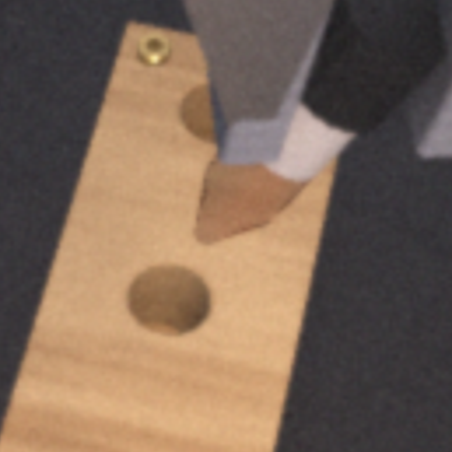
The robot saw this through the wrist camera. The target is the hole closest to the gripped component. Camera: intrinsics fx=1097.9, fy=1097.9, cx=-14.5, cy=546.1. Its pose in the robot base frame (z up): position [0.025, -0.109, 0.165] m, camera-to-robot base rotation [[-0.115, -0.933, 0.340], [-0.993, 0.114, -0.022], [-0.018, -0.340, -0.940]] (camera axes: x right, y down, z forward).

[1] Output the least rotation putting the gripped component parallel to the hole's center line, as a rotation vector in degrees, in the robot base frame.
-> [-21, 1, 0]
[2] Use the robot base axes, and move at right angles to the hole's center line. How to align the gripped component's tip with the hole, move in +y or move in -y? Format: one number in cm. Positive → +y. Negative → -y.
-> +0.3
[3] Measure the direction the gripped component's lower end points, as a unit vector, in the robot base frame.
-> [0.02, 0.35, -0.94]
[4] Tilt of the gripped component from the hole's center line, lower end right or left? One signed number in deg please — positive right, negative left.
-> -20
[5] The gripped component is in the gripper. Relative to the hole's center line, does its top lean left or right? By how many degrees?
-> Right, 20 degrees
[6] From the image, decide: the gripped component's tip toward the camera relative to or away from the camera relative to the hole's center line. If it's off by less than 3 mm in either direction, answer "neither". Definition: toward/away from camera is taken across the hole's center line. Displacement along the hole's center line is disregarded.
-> neither
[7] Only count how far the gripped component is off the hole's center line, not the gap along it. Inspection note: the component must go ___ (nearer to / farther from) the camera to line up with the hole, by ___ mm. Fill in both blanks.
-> Nearer to, 1 mm
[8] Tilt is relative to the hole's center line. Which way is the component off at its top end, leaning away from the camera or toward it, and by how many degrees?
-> Away from the camera, 7°
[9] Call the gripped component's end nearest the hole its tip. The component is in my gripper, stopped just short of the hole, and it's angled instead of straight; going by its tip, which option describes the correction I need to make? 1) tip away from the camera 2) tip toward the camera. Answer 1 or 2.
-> 1
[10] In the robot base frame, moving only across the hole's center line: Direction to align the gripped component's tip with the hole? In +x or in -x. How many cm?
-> 0.0 cm
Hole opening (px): (169, 297)
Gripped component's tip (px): (203, 235)
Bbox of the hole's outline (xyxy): [128, 262, 211, 333]
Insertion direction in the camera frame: [0.02, 0.34, 0.94]
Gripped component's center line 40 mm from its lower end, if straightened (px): (266, 7)
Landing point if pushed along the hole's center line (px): (186, 293)
